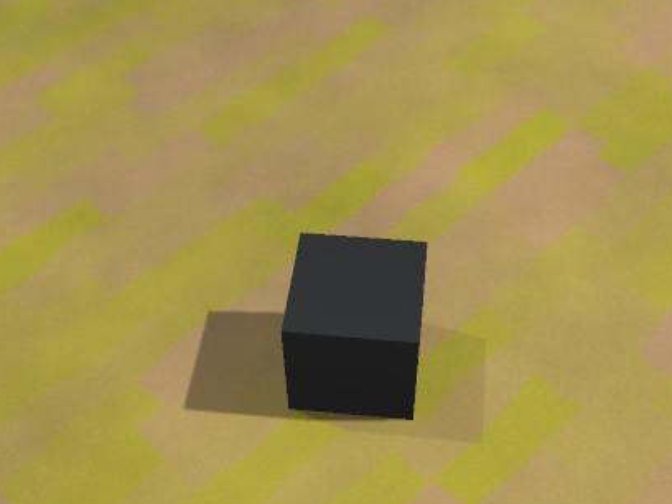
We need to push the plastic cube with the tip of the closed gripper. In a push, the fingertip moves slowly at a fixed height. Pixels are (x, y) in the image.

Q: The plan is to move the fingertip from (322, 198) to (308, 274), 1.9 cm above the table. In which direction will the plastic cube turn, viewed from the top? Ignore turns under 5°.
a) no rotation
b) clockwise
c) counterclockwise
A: c
